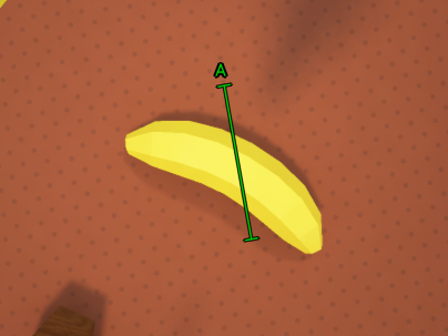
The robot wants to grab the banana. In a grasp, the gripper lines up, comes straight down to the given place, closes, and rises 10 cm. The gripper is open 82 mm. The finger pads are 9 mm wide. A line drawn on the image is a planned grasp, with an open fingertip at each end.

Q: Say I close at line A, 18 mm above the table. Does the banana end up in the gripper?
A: No.
